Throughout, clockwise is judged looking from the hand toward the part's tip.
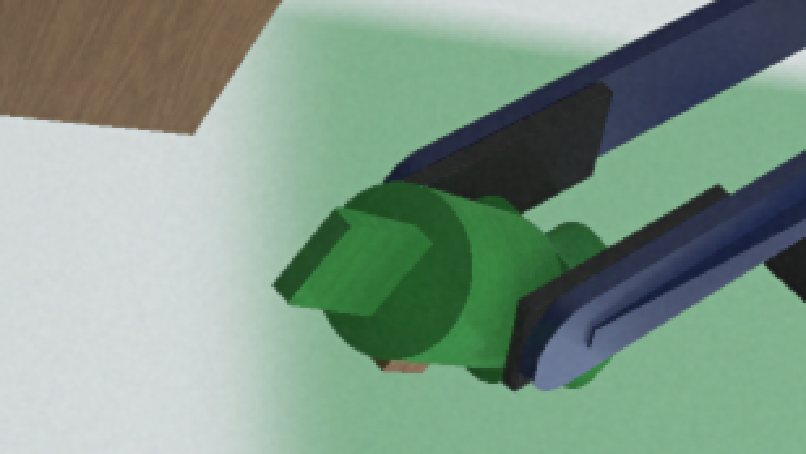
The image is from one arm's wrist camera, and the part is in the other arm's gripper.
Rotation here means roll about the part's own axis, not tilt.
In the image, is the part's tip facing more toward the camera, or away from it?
Toward
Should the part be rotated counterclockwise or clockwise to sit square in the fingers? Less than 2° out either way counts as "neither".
Clockwise
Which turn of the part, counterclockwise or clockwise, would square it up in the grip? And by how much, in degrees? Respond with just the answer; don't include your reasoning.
Clockwise, 6°
